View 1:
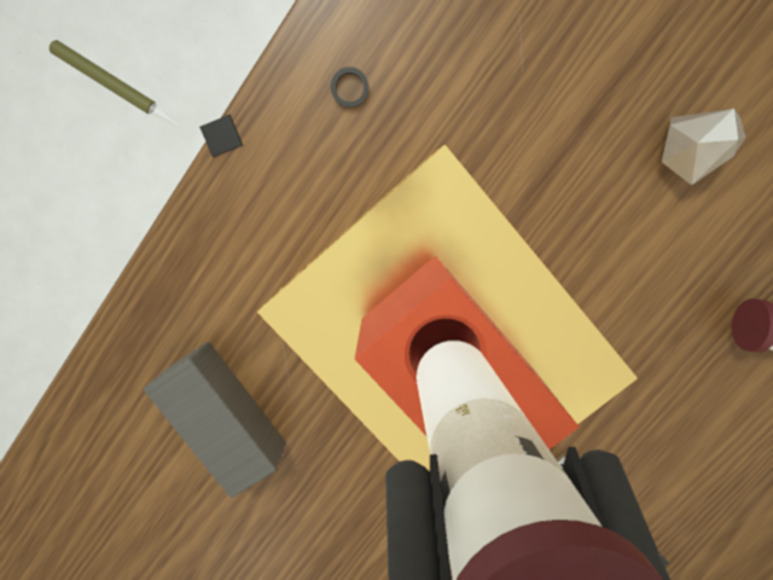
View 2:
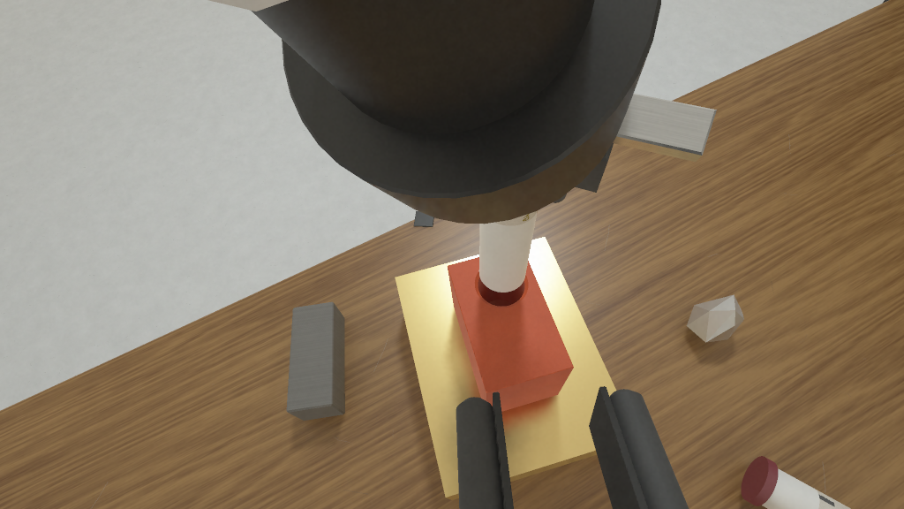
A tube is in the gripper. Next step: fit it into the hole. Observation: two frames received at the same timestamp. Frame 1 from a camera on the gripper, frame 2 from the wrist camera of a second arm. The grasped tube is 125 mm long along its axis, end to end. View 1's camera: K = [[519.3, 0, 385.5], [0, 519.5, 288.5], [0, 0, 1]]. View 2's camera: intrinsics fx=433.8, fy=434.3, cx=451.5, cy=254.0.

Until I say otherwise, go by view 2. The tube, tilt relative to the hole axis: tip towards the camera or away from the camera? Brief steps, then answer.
Tip at (502,273)
30 mm back along its center line: (505,243)
If it were straight, that would be at (503,246)
The difference has a component of 3.0 px away from the camera
At about 1.59 px/mm, that's 3.0 / 1.59 = 1.9 mm
Its tail end leans asin(1.9 / 30) = 4° that way, so its tip points towards the camera
=> Towards
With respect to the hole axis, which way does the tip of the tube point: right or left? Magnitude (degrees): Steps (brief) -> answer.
Tip at (502,273)
30 mm back along its center line: (505,243)
If it were straight, that would be at (503,246)
The difference has a component of 1.2 px right
At about 1.9 px/mm, that's 1.2 / 1.9 = 0.6 mm
Its tail end leans asin(0.6 / 30) = 1° that way, so its tip points left
=> Left, 1°
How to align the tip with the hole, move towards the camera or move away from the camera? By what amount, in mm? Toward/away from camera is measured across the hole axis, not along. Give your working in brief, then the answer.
View 2: tip at (502,273), hole at (501,283)
View 1: tip at (452,375), hole at (445,354)
Let g be the gap along the axis, d the offset away from view 2's camera, and s the offset to the right in view 2
s ≈ 0.1 mm
In view 2 it looks 6.1 mm out along the axis: 0.46 g + 0.89 d = 6.1
In view 1 it looks 8.3 mm out along the axis: 0.34 g - 0.94 d - 0.01 s = 8.3
Solving: g = 17.9 mm, d = -2.4 mm
=> Away, 2.4 mm
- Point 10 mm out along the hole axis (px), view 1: (448,363)
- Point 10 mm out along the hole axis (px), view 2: (501,275)
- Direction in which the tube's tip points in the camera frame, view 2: [0.04, 0.57, 0.82]
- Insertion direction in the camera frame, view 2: [0.07, 0.51, 0.85]
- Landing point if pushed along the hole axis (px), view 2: (501,286)
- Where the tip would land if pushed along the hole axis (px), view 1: (447,359)
